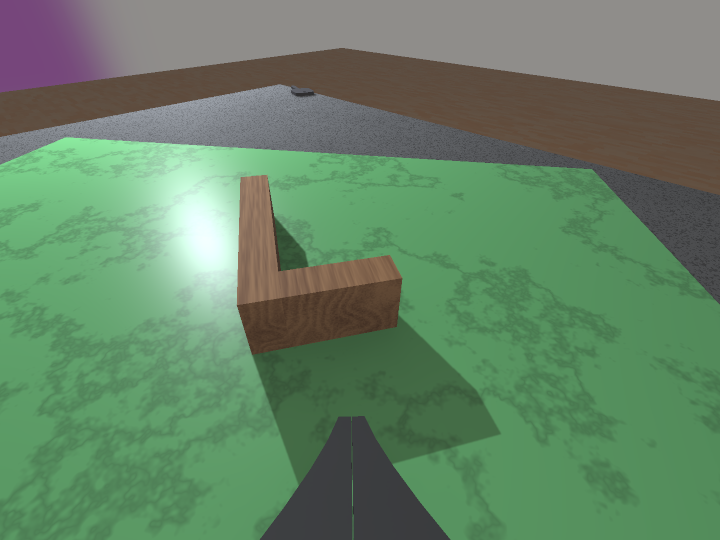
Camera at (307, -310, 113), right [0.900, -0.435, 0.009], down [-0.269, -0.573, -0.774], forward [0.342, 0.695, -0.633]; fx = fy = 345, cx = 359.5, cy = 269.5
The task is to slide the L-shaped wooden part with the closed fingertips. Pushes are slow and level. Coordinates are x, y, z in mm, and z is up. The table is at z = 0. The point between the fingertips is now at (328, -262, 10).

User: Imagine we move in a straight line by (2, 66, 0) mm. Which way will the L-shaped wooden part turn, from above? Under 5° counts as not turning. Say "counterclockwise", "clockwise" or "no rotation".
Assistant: no rotation
